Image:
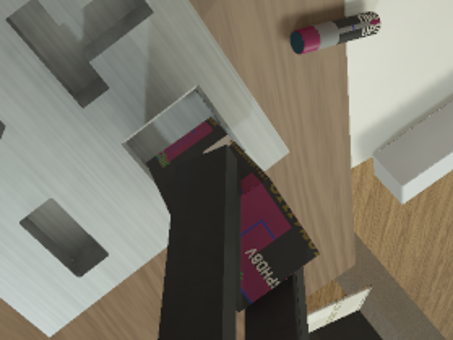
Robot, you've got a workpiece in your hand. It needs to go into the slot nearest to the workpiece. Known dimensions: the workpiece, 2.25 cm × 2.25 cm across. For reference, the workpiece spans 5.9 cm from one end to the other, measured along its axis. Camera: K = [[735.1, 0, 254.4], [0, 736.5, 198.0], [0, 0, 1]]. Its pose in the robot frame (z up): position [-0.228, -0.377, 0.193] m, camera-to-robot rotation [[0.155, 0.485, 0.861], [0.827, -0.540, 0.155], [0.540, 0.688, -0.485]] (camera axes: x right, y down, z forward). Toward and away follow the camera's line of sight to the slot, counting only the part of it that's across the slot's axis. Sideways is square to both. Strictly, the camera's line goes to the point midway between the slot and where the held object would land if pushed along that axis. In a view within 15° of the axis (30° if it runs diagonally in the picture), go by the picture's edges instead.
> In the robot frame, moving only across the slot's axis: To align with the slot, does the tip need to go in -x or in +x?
-x
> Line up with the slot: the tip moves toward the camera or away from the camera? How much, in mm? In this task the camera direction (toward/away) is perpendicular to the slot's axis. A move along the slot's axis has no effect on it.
Toward, 4.0 mm
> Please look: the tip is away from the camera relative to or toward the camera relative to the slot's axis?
Away
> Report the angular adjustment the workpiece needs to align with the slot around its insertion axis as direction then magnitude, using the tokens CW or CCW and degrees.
CCW 2
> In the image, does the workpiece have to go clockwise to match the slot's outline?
No.
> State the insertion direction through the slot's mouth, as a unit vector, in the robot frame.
[0.40, 0.07, -0.91]
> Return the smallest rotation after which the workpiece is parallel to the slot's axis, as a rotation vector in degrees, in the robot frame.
[-2, 12, 0]
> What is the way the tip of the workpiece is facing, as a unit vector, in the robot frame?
[0.59, 0.10, -0.80]
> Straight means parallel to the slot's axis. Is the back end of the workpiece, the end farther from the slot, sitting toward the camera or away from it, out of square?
Toward the camera
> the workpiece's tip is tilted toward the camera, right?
no
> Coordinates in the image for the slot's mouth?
x=185, y=147
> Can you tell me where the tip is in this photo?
x=200, y=170
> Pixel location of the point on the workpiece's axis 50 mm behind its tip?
x=243, y=232
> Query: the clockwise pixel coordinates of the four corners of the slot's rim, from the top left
x=126, y=144, x=196, y=89, x=240, y=150, x=174, y=201
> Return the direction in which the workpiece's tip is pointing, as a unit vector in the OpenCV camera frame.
[-0.26, -0.32, 0.91]
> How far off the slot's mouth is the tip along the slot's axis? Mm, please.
8.5 mm
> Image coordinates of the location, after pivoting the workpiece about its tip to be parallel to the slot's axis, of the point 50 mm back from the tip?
x=267, y=263
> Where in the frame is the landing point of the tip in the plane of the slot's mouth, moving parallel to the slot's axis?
x=191, y=157
